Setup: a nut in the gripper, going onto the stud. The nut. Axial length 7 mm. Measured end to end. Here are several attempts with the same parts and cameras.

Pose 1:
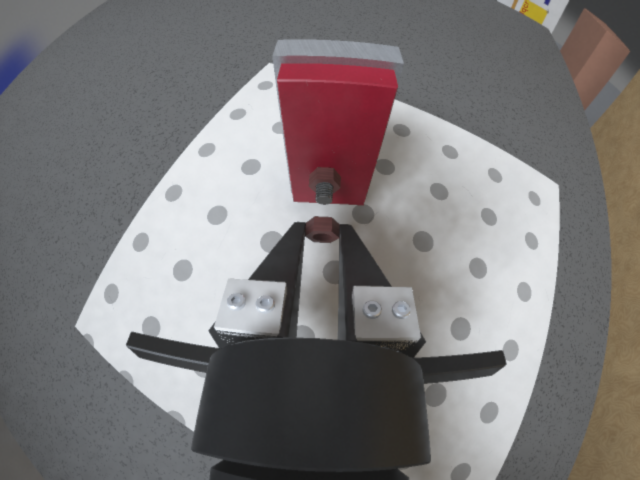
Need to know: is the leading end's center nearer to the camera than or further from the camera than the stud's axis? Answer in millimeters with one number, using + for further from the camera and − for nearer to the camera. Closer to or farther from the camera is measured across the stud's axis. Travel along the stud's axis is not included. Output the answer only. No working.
0.0
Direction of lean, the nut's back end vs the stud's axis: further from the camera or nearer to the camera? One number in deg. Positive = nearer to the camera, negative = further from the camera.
0
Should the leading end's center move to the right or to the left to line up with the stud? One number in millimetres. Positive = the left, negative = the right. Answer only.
0.0
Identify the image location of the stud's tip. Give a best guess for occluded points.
(323, 200)
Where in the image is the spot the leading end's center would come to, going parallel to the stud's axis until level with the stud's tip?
(323, 200)
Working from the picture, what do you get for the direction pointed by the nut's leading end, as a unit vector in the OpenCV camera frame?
[0.05, -0.93, 0.37]
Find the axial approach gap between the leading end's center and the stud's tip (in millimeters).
10.9 mm

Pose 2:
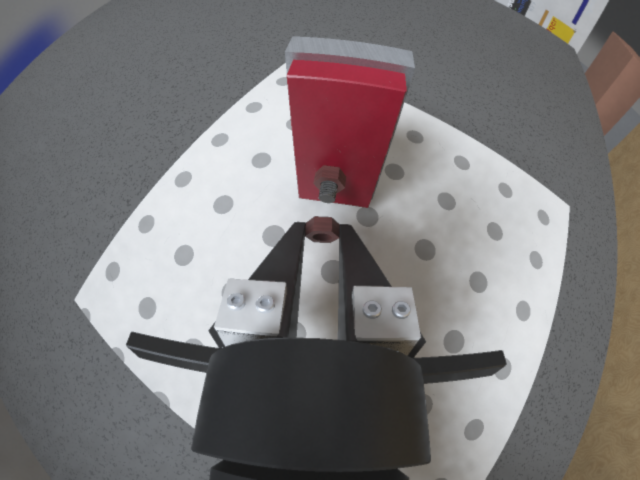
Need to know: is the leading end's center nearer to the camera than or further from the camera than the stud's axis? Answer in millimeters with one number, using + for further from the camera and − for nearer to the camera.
0.0
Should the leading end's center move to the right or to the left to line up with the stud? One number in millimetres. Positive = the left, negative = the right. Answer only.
-0.1
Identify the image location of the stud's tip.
(326, 199)
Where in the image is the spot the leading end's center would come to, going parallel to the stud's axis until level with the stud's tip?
(326, 199)
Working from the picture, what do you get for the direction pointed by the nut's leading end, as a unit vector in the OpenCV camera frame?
[0.05, -0.93, 0.37]
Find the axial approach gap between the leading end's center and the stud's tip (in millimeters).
11.9 mm

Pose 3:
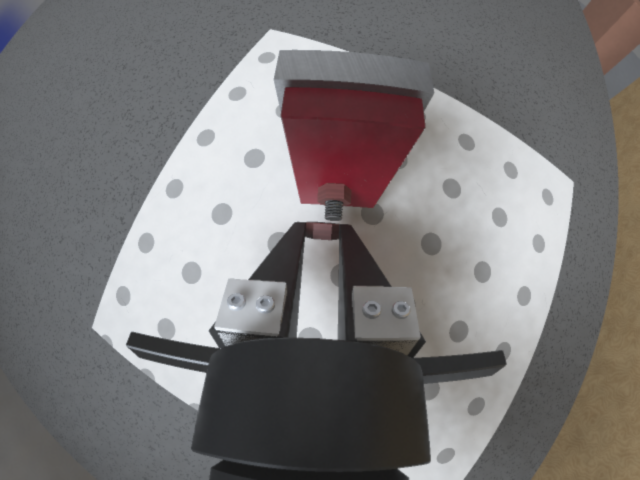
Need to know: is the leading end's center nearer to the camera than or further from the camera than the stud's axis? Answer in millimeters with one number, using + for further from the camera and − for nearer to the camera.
0.1
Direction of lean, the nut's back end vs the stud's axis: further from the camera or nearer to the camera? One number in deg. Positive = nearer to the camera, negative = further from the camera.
-15
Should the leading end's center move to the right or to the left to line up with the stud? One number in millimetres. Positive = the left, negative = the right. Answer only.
-4.4
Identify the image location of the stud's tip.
(333, 219)
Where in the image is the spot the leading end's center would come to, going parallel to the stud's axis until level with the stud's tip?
(323, 218)
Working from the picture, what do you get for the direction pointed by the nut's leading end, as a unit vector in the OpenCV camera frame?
[0.07, -0.99, -0.10]
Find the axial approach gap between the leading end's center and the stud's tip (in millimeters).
1.8 mm

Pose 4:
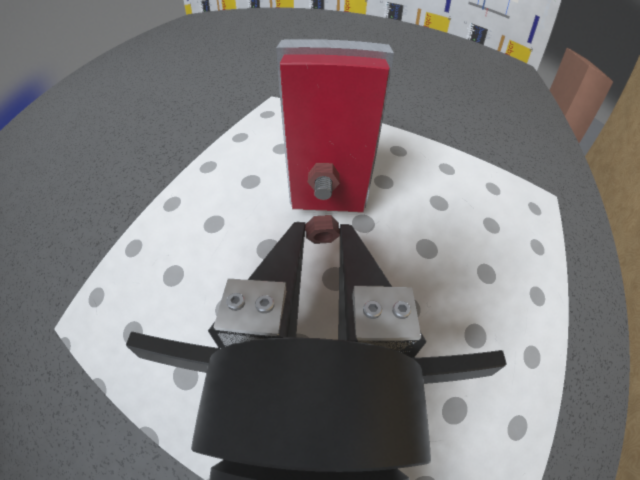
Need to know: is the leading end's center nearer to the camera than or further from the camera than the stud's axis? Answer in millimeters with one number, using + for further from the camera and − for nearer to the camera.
6.0
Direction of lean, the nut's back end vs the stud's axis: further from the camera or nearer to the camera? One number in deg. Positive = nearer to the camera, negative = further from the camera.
-8
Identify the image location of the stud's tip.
(322, 194)
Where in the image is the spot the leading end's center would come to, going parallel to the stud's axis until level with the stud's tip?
(322, 203)
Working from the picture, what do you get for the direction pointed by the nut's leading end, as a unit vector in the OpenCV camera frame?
[-0.10, -0.89, 0.45]
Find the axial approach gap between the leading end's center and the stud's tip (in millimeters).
11.4 mm

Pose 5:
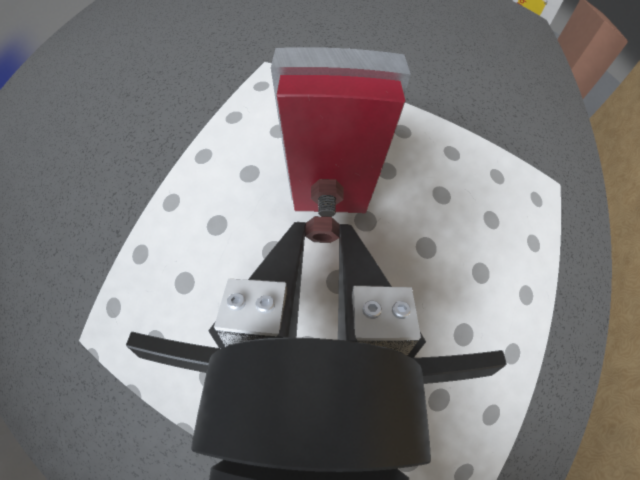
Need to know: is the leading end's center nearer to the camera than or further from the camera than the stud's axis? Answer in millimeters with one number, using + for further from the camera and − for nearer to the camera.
-0.2
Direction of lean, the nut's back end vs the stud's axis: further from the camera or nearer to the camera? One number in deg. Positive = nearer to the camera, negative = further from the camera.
2
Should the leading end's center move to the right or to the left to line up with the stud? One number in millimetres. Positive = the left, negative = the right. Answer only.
-1.7
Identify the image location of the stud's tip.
(326, 214)
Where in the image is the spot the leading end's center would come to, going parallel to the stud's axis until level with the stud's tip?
(323, 213)
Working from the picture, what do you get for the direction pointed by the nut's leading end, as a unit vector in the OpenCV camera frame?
[0.05, -0.93, 0.37]
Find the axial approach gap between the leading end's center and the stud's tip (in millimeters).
4.3 mm

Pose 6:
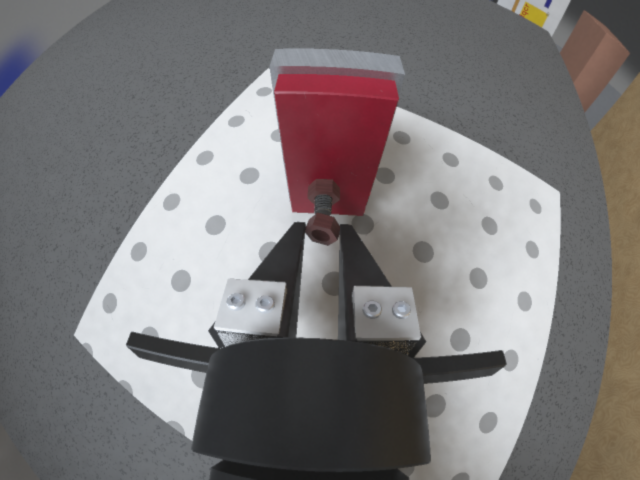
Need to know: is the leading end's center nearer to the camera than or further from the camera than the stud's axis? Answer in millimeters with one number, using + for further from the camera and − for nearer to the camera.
-0.5
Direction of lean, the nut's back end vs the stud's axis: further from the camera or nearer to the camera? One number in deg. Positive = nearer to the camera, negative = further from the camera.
10
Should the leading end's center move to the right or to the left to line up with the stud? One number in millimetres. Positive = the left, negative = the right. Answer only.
1.2
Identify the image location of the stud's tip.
(322, 213)
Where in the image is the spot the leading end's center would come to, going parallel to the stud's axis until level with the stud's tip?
(325, 212)
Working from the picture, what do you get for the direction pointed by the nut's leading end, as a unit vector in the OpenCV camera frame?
[0.28, -0.80, 0.52]
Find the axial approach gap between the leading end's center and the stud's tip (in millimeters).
5.1 mm

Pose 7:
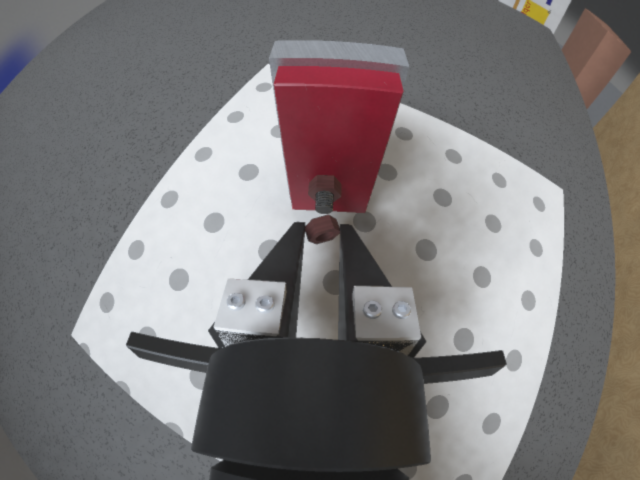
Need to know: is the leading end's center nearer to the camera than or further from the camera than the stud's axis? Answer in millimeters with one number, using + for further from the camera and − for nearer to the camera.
3.0
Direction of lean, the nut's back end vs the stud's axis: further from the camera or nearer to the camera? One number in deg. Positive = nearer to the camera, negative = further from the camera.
0
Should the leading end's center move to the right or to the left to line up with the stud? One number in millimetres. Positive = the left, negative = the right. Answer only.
-1.4
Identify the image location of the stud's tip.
(324, 210)
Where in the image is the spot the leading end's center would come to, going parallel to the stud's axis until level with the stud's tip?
(320, 213)
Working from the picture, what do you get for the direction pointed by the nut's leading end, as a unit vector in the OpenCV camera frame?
[-0.30, -0.89, 0.36]
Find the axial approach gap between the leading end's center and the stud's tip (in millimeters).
4.6 mm

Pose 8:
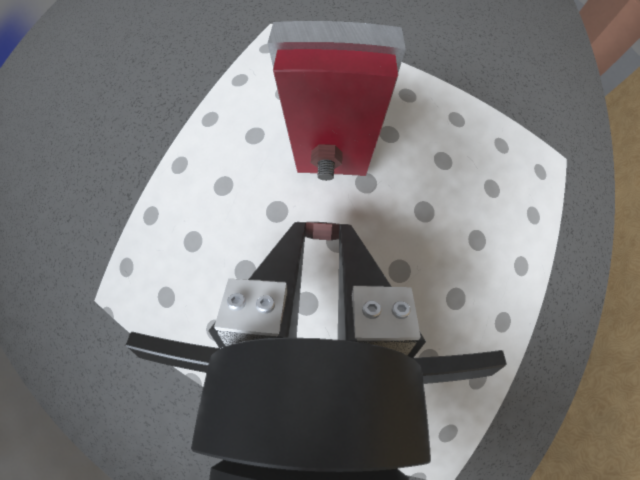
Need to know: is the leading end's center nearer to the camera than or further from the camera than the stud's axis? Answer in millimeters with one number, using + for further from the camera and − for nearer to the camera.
-2.6
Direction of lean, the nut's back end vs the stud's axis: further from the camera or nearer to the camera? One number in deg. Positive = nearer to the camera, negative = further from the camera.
-17
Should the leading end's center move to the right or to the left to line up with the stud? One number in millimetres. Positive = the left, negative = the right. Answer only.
-0.1
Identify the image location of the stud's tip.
(325, 177)
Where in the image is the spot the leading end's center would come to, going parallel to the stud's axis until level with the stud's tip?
(325, 175)
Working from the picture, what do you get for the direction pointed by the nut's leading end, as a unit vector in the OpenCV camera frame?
[0.06, -0.99, -0.11]
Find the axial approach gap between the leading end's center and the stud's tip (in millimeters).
22.0 mm
